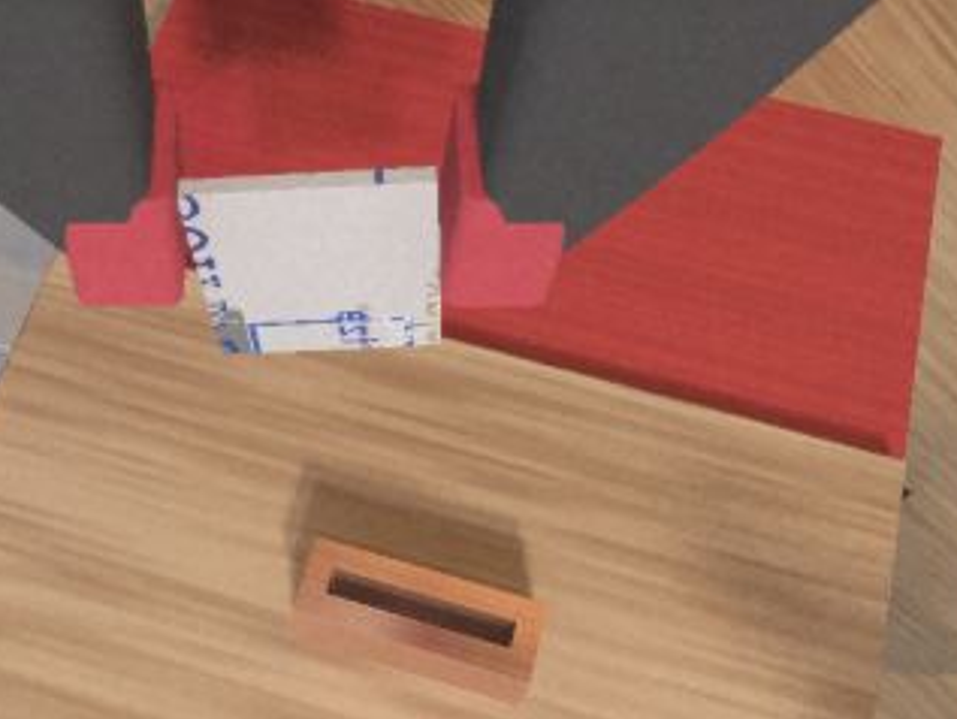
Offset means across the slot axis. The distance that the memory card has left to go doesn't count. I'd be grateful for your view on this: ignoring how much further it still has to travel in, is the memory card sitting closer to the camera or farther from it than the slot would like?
farther

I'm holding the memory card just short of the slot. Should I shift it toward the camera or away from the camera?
I should shift it toward the camera.

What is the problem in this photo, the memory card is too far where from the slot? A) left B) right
A

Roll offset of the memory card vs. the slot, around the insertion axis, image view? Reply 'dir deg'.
ccw 17.8

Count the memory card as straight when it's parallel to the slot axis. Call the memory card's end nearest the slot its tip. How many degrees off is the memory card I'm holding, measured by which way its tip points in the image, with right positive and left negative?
4.2°
